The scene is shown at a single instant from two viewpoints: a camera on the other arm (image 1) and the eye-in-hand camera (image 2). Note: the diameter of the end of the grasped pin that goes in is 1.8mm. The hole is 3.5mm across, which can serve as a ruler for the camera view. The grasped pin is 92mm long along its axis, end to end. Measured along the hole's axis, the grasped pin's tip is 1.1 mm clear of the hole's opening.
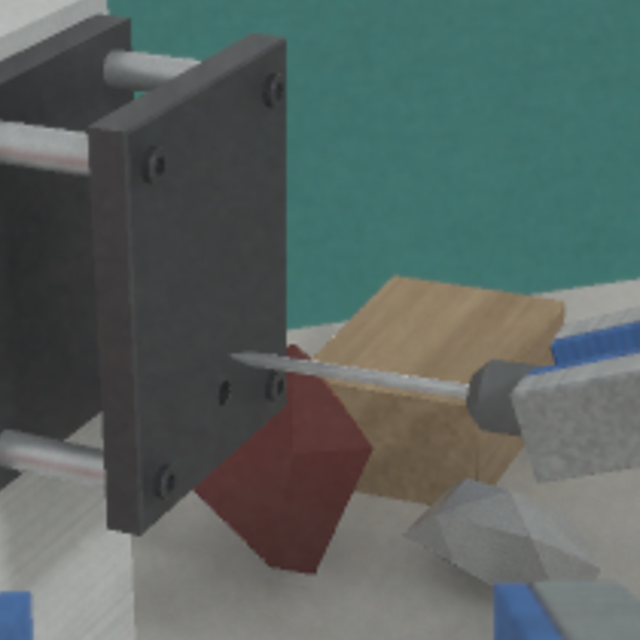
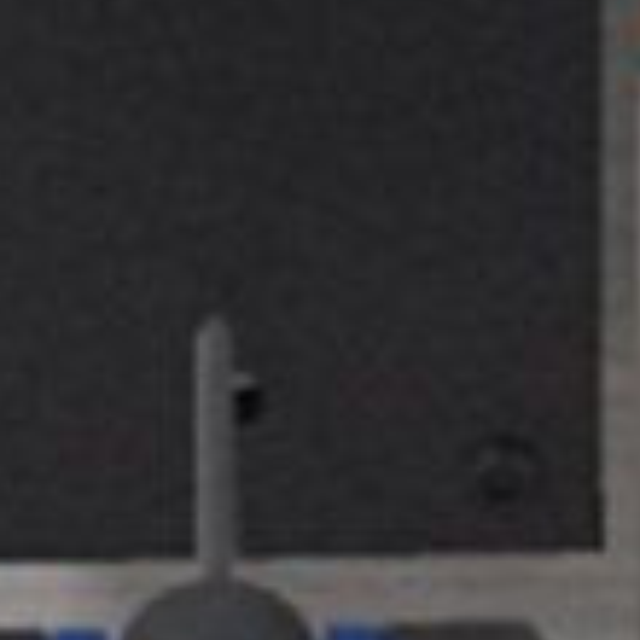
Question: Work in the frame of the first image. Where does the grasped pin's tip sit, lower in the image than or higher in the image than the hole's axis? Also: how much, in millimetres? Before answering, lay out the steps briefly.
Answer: Leading end at (230, 355), hole at (224, 393)
Gap along the axis ≈ 1.1 mm
Pushed straight in, it lands at (222, 354)
Its miss has a component of 37.9 px up in the image
Scale that way ≈ 7.53 px/mm
Offset = 37.9 / 7.53 = 5.0 mm
Answer: 5.0 mm higher

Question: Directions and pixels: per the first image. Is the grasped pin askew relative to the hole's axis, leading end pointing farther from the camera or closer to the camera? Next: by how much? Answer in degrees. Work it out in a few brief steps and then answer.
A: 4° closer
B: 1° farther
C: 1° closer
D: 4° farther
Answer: Leading end at (230, 355)
30 mm back along its center line: (446, 388)
If it were straight, that would be at (440, 394)
The difference has a component of 4.8 px farther from the camera
At about 2.5 px/mm, that's 4.8 / 2.5 = 1.9 mm
Its tail end leans asin(1.9 / 30) = 4° that way, so its leading end points closer to the camera
Answer: A

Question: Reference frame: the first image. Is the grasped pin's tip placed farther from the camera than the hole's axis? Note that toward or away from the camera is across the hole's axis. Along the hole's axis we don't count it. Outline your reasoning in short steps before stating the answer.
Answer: The first image: leading end at (230, 355), hole at (224, 393)
The second image: leading end at (215, 314), hole at (232, 401)
Let g be the gap along the axis, d the offset away from the first image's camera, and s the offset downward in the first image
s ≈ -5.0 mm
In the first image it looks -0.2 mm out along the axis: 0.91 g + 0.41 d = -0.2
In the second image it looks -1.5 mm across the axis (right is positive): 0.96 d - 0.27 s = -1.5
Solving: g = 1.1 mm, d = -3.0 mm
Answer: No
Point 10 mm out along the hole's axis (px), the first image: (292, 406)
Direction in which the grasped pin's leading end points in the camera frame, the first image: [-0.93, -0.18, 0.31]
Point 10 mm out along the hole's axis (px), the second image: (219, 491)
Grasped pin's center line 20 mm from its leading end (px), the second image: (216, 498)
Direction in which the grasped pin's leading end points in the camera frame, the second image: [-0.01, -0.55, 0.84]
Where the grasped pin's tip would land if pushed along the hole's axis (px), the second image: (217, 305)
